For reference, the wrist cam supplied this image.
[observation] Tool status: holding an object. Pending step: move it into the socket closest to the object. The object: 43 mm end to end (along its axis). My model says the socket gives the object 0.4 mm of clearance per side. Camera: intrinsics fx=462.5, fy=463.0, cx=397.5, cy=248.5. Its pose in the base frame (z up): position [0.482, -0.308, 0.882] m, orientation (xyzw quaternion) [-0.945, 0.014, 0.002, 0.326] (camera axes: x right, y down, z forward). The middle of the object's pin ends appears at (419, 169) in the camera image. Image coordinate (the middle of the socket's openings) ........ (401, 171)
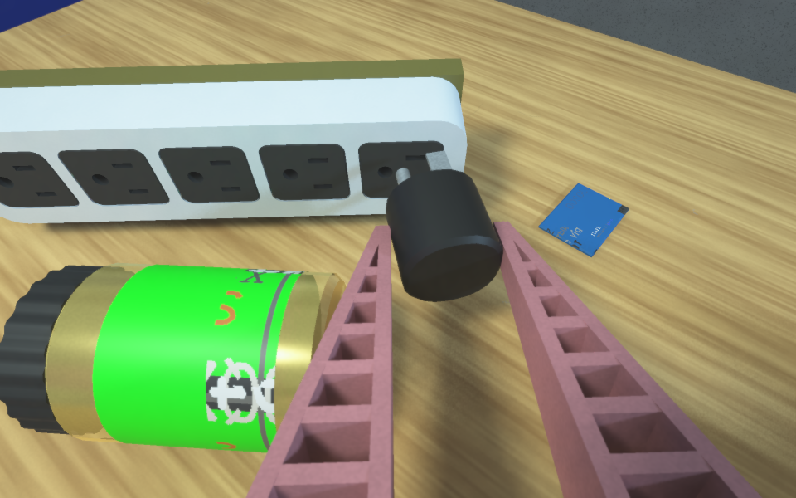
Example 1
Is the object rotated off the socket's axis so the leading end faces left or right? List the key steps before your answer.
Leading end at (419, 169)
30 mm back along its center line: (441, 238)
If it were straight, that would be at (424, 239)
The difference has a component of 17.3 px right
At about 3.38 px/mm, that's 17.3 / 3.38 = 5.1 mm
Its rear end leans asin(5.1 / 30) = 10° that way, so its leading end points left
Final answer: Left
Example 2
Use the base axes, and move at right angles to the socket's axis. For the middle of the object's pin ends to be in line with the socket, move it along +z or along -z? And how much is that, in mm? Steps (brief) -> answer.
Move right ≈ -6.3 mm, along [1.00, 0.00, 0.05]
Move to the far side ≈ 8.6 mm, along [0.05, 0.00, -1.00]
z: -6.3 × 0.05 + 8.6 × -1.0 = -8.9 mm
Final answer: -z, 8.9 mm
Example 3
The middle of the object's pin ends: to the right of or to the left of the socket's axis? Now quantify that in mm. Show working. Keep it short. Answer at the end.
Leading end at (419, 169), socket at (401, 171)
Gap along the axis ≈ 9.0 mm
Pushed straight in, it lands at (418, 152)
Its miss has a component of 17.7 px right
Scale that way ≈ 2.82 px/mm
Offset = 17.7 / 2.82 = 6.3 mm
Final answer: Right, 6.3 mm
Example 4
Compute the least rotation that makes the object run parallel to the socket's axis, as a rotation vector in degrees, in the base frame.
[0, 0, -10]
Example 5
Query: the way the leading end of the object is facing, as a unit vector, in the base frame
[-0.17, 0.99, 0.01]
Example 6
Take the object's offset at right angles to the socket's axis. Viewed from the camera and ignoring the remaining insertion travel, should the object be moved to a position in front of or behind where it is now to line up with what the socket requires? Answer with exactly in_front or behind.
behind
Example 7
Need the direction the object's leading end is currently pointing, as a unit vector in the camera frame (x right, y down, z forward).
[-0.20, -0.78, 0.60]
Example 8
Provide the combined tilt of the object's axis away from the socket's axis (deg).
10°
